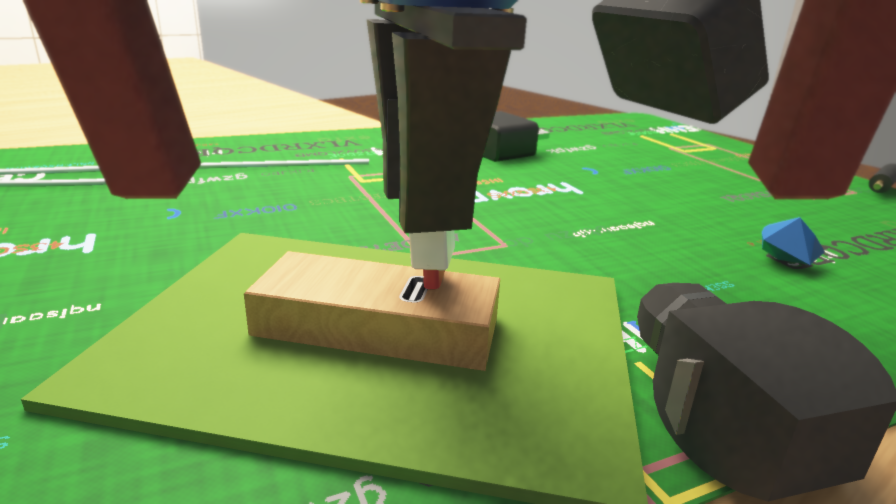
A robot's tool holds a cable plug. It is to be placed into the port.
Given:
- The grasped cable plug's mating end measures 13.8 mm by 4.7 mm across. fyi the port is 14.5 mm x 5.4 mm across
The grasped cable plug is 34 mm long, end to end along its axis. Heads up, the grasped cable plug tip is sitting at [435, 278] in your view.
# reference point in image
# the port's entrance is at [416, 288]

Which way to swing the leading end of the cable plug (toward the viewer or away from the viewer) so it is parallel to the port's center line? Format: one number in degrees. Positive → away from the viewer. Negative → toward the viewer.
-1
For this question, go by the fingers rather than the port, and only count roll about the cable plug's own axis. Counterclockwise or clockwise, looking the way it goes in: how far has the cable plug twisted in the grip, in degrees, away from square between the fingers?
clockwise, 24 degrees
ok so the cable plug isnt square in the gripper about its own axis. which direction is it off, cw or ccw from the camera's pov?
cw
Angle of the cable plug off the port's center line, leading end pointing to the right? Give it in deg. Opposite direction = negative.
+5
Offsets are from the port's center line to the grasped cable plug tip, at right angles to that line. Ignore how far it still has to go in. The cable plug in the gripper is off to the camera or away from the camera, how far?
Away from the camera, 5.0 mm.
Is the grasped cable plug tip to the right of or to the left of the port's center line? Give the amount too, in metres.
0.0055 m right
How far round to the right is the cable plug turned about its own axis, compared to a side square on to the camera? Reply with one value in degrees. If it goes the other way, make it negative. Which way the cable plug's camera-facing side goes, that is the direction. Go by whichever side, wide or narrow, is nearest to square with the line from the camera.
-11
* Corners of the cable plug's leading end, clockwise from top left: [431, 267], [446, 267], [439, 290], [422, 289]
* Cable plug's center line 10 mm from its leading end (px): [433, 247]
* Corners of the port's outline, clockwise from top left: [412, 276], [430, 278], [419, 301], [400, 299]
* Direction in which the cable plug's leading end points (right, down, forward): [0.04, 0.90, 0.44]
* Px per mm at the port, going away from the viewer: 1.7
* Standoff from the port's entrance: 0.0010 m
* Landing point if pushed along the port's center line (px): [435, 281]
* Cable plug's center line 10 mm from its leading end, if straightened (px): [436, 247]
